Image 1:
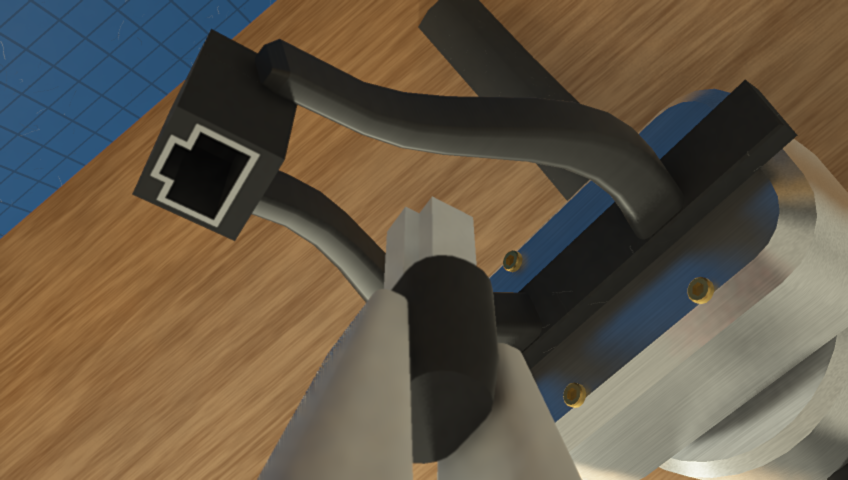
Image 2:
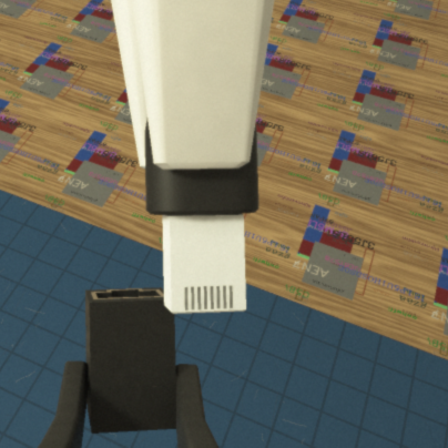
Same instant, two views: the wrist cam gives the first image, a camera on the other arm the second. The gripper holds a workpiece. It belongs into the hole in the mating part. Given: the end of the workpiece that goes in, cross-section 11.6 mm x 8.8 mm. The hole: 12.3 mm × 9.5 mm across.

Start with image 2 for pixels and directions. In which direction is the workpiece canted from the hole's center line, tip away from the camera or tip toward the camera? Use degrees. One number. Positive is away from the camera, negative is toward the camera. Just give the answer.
0

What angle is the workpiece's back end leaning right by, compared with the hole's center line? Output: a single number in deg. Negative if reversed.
0

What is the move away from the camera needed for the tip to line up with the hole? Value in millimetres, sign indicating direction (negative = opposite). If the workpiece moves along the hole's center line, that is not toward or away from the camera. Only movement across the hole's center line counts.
28.3

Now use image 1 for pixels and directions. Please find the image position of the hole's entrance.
(207, 177)

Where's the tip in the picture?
(430, 235)

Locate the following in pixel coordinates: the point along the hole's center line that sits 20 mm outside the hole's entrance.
(175, 269)

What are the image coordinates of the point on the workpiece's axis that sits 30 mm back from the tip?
(431, 393)

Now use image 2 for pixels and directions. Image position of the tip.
(204, 308)

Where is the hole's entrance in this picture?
(127, 294)

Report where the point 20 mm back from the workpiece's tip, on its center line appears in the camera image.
(201, 181)

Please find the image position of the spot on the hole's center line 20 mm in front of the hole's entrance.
(125, 193)

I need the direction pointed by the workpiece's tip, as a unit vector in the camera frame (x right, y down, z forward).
[0.02, 1.00, -0.05]

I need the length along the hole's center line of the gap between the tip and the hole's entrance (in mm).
2.1 mm

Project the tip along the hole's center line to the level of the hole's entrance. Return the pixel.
(204, 322)

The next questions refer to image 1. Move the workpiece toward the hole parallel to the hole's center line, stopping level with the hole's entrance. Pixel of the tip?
(430, 226)

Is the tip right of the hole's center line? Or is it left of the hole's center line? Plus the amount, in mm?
right, 31.3 mm

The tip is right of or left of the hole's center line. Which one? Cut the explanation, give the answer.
right
